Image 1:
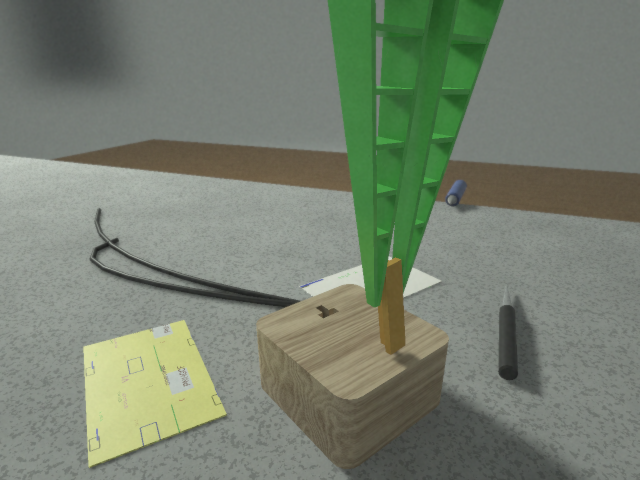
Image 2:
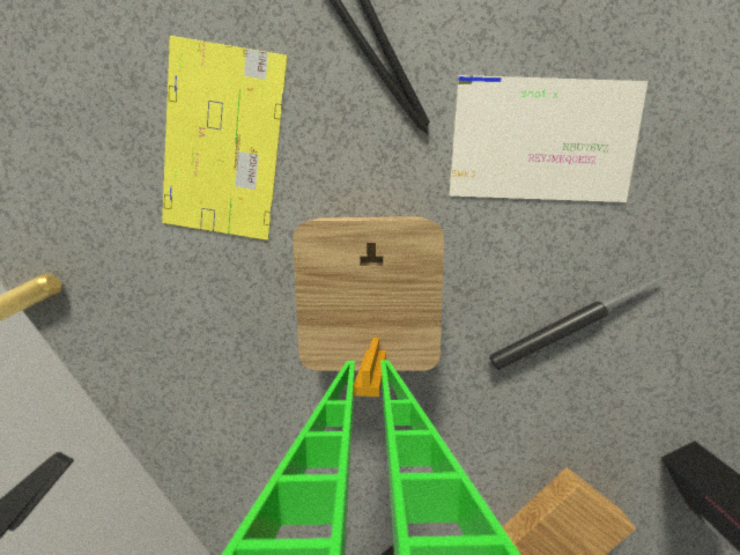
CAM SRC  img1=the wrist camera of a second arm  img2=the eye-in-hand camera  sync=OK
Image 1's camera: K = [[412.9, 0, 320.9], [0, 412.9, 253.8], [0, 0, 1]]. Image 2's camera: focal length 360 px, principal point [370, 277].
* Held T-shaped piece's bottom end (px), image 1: [390, 345]
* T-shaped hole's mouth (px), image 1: [324, 310]
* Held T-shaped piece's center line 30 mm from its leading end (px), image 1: [386, 280]
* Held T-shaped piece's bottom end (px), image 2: [376, 347]
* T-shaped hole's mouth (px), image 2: [371, 254]
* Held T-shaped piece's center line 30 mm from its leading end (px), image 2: [368, 374]
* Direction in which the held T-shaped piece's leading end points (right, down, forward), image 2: [0.11, -0.12, 0.99]
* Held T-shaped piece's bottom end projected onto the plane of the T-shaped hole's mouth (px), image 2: [376, 345]
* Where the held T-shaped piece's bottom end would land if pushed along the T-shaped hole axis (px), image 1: [390, 349]
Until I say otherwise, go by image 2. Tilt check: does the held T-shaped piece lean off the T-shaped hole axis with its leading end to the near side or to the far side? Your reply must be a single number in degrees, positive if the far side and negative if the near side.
4.5
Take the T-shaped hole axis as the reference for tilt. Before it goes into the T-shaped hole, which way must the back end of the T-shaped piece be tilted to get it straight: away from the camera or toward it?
The back end must be tilted 4.5° away from the camera.
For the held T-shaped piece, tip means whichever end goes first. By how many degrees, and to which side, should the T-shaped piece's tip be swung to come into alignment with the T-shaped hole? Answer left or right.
5.0 degrees, left
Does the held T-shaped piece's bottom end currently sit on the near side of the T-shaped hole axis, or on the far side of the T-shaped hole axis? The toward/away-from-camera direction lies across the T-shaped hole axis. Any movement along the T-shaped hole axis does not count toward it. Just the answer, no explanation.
Far side
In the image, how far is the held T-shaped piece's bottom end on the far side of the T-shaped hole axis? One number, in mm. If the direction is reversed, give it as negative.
39.9
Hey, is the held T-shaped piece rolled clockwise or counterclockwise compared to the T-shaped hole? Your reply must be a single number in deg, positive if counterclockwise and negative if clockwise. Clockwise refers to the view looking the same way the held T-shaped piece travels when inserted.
0.0
